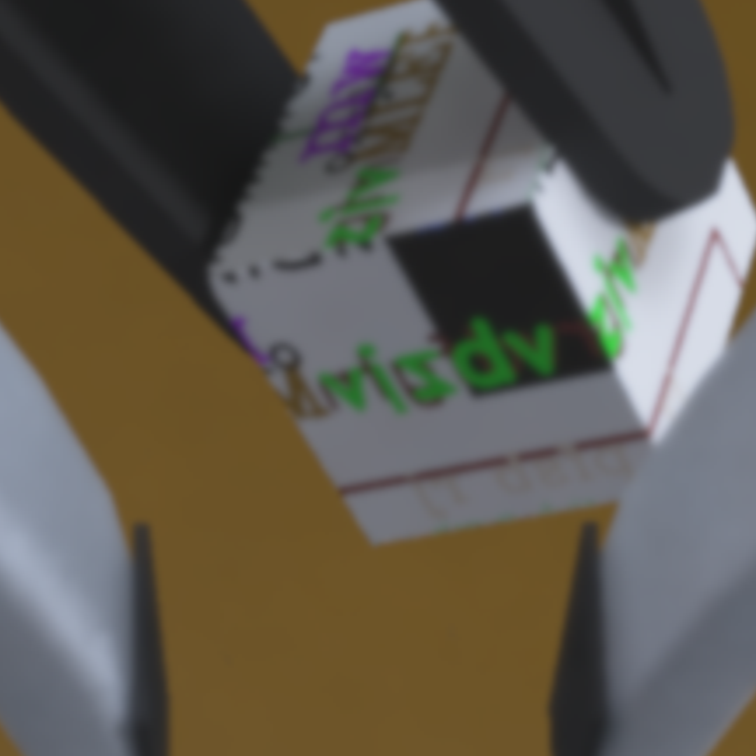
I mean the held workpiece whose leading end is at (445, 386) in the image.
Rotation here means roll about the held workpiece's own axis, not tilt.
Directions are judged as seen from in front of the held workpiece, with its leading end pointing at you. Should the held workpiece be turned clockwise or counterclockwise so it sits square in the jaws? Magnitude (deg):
10° counterclockwise

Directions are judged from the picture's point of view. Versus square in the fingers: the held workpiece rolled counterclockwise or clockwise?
clockwise

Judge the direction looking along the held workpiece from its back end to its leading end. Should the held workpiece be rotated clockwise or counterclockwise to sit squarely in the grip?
clockwise
